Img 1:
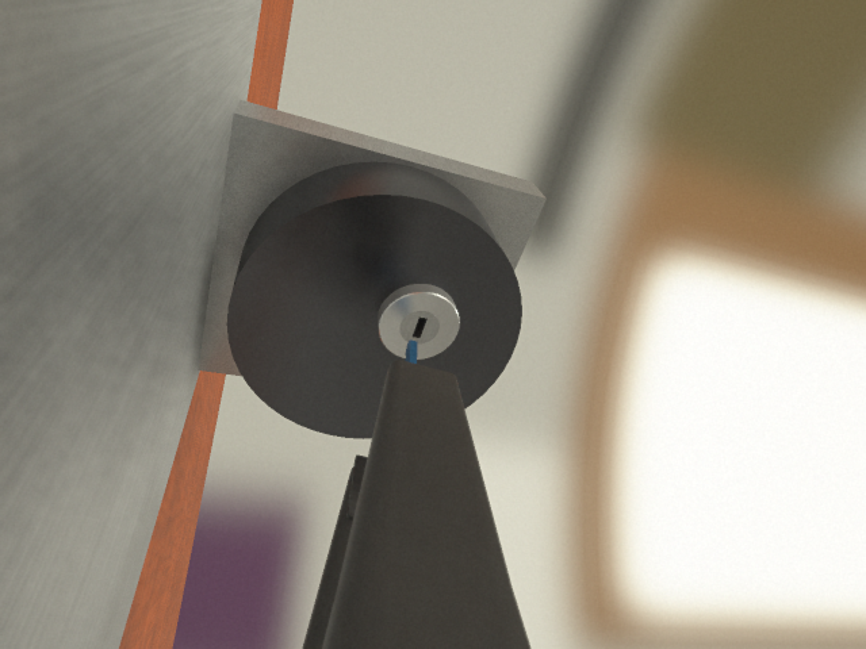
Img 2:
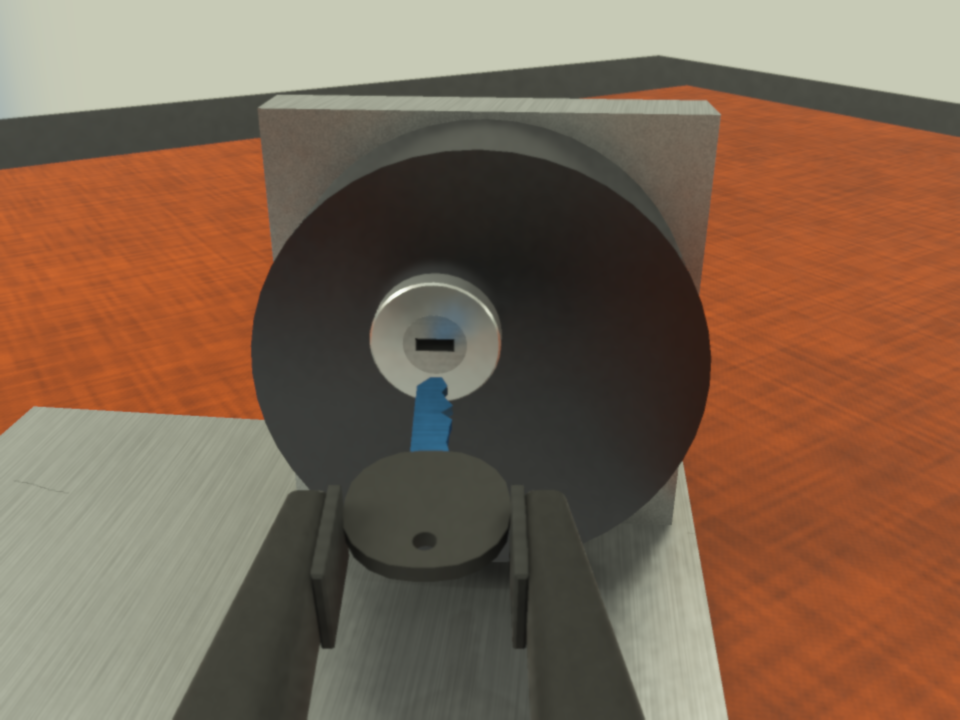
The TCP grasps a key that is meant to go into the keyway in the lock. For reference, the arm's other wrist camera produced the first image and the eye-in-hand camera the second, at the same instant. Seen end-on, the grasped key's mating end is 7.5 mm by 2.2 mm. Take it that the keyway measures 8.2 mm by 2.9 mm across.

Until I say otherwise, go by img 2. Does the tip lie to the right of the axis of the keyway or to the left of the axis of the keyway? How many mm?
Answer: right, 1.9 mm

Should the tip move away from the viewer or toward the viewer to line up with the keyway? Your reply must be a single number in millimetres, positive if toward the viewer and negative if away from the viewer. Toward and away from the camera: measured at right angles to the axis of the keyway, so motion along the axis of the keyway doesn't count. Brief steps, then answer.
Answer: Img 2: tip at (436, 381), keyway at (434, 344)
Img 1: tip at (411, 344), keyway at (419, 327)
Let g be the gap along the axis, d the offset away from img 2's camera, and s the offset to the right in img 2
s ≈ 1.9 mm
In img 2 it looks 7.0 mm out along the axis: 0.43 g + 0.9 d - 0.01 s = 7.0
In img 1 it looks 4.4 mm out along the axis: 0.58 g - 0.54 d + 0.61 s = 4.4
Solving: g = 8.9 mm, d = 3.5 mm
=> 3.5

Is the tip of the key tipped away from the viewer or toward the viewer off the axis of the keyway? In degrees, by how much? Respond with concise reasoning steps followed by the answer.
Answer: If it were straight, the key would be seen about 28° from end-on
It's seen about 36° from end-on
Its rear end leans 36 - 28 = 8° away from the viewer, so its tip points toward the viewer
=> toward, 8°
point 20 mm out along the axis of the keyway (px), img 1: (428, 364)
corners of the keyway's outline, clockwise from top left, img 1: (419, 316), (427, 318), (420, 338), (411, 336)
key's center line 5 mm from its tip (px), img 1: (410, 353)
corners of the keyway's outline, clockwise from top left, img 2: (415, 338), (454, 339), (454, 351), (415, 350)
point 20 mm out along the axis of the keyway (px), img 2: (424, 389)
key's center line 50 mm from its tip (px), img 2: (423, 570)
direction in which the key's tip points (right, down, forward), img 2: [0.00, -0.57, 0.82]
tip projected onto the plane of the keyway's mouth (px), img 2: (440, 361)
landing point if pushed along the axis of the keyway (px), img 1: (407, 328)

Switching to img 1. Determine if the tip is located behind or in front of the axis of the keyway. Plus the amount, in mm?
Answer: in front, 0.8 mm

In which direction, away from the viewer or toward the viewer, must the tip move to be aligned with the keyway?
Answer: away
